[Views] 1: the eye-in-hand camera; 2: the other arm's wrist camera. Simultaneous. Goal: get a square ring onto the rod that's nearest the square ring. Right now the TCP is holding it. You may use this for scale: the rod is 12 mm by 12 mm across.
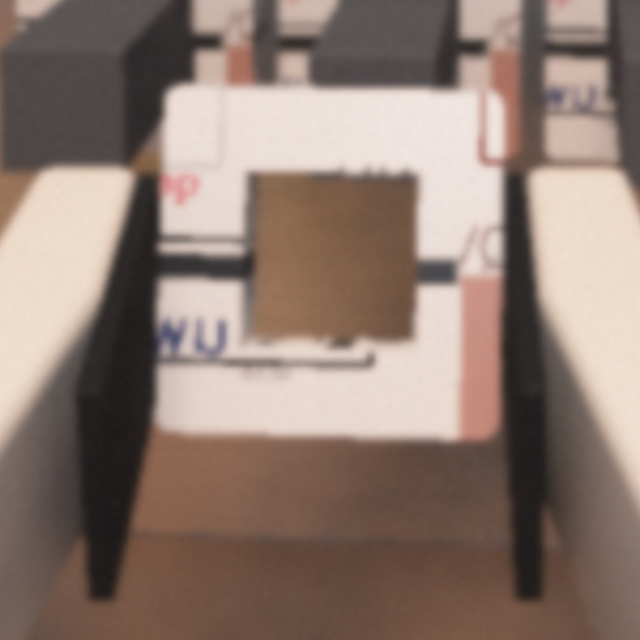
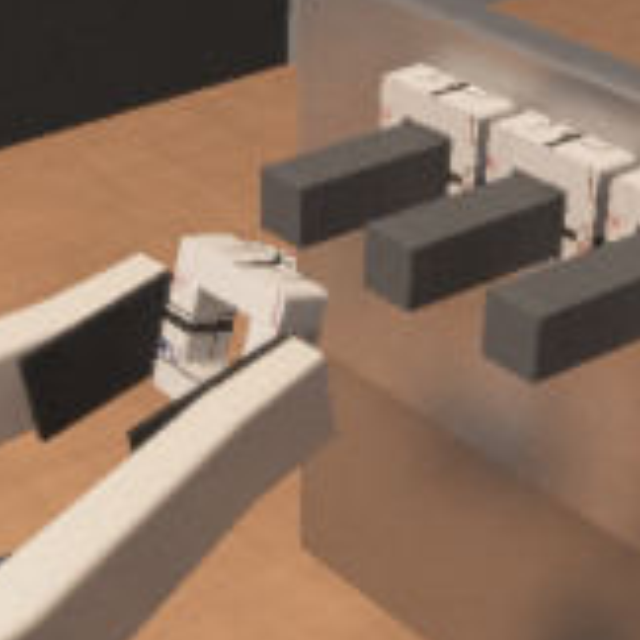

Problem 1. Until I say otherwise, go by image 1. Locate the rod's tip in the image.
[371, 119]

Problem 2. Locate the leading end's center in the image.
[339, 254]

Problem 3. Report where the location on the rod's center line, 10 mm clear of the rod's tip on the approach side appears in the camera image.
[361, 147]

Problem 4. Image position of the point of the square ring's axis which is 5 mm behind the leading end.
[334, 257]

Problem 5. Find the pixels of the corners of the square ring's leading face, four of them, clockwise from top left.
[184, 89], [503, 95], [498, 424], [172, 416]

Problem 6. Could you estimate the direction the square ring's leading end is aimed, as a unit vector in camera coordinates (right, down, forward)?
[0.04, 0.13, 0.99]

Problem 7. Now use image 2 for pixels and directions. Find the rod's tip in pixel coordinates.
[386, 268]

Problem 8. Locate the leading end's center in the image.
[259, 337]

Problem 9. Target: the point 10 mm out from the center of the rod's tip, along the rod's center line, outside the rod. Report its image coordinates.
[341, 285]

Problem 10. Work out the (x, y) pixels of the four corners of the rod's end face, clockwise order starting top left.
[365, 224], [411, 249], [408, 313], [363, 286]

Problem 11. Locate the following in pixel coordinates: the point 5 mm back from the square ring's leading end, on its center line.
[236, 339]

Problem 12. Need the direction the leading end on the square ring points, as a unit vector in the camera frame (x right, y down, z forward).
[0.78, -0.09, 0.61]

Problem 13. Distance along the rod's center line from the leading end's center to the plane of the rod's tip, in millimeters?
26.8 mm

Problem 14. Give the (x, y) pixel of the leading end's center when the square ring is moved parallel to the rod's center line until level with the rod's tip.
[385, 291]

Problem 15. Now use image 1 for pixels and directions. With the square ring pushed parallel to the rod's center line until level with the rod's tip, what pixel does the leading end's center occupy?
[368, 165]

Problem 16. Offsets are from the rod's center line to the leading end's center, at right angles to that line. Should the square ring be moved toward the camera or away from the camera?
toward the camera

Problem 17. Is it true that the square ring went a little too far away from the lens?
Yes

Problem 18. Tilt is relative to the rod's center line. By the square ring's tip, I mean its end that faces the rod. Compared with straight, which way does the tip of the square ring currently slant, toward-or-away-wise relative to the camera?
Away from the camera

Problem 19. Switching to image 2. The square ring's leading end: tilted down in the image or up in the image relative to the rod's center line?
down
